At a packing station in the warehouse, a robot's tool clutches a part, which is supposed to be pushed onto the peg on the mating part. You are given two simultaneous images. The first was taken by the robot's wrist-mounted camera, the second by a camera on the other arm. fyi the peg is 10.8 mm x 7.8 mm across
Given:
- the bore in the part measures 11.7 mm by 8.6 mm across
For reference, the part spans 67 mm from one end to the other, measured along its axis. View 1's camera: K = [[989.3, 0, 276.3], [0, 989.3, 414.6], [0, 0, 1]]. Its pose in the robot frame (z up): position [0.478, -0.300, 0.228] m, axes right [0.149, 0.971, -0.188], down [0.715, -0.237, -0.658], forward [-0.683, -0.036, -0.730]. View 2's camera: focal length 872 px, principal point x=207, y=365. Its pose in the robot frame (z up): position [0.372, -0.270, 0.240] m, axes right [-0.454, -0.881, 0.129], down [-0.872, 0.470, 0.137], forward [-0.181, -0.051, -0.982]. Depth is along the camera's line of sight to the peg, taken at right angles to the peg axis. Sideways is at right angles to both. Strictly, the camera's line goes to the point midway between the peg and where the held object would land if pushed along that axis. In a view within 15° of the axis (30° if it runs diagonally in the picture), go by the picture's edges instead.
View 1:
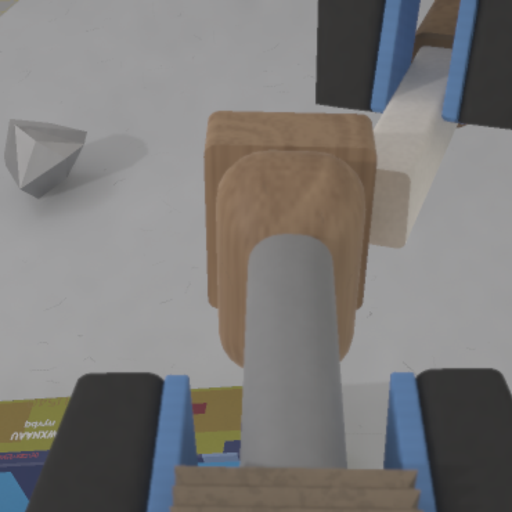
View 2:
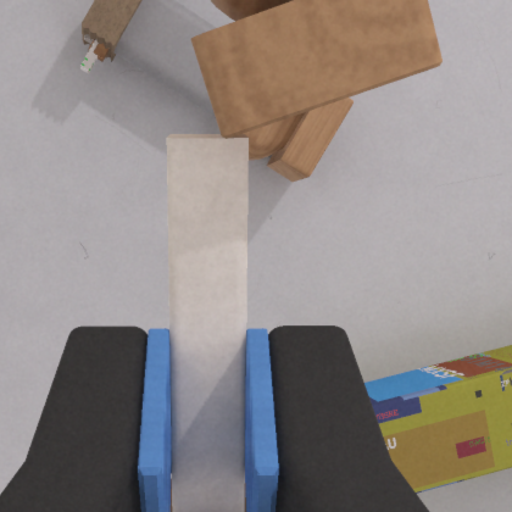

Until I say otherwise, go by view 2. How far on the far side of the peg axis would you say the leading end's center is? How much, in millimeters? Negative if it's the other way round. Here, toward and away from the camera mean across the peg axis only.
-1

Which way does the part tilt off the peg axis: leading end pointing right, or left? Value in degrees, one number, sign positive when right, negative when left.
18

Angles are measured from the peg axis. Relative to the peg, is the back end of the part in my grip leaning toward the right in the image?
No

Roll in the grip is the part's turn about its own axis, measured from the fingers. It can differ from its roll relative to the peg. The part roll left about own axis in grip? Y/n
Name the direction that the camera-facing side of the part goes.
yes

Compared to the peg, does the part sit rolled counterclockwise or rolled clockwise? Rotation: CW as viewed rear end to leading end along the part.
clockwise

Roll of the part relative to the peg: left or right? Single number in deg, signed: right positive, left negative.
-2
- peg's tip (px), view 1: x=378, y=208
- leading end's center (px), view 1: x=287, y=196
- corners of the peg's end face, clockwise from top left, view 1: x=349, y=164, x=411, y=173, x=405, y=249, x=347, y=240
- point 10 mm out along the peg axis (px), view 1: x=357, y=249
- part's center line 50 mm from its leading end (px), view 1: x=290, y=486
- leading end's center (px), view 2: x=321, y=102
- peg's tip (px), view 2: x=207, y=135
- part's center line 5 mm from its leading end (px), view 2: x=306, y=50
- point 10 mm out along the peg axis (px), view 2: x=207, y=27
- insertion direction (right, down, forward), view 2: [0.00, 0.96, 0.29]
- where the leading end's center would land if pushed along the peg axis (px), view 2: x=320, y=136
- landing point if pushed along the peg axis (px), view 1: x=295, y=184
